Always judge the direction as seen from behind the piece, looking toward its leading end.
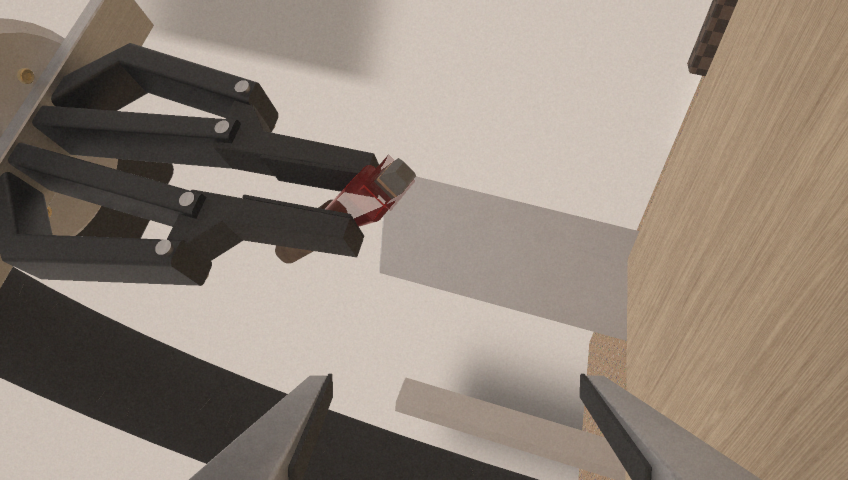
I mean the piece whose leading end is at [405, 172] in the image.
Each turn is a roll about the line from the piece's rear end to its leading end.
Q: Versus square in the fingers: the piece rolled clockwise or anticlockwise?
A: Anticlockwise
